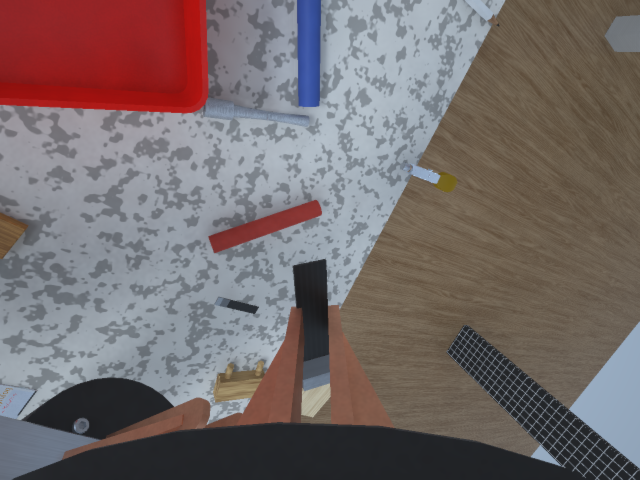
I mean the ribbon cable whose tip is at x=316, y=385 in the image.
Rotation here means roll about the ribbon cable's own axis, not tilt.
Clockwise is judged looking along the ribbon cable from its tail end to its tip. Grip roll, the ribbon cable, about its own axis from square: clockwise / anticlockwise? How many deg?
Anticlockwise, 19°

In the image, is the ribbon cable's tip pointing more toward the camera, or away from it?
Away

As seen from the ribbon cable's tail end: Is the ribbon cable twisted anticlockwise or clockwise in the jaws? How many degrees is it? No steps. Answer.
Anticlockwise, 19°

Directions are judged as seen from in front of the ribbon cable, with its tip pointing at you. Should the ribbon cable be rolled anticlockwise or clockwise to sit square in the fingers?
Anticlockwise
